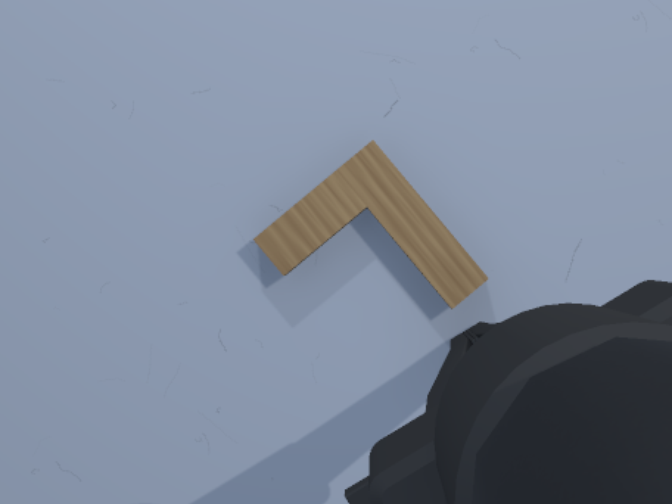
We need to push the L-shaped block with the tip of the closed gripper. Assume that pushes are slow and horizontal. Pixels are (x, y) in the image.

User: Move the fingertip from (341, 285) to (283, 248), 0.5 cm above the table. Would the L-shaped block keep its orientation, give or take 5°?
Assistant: No
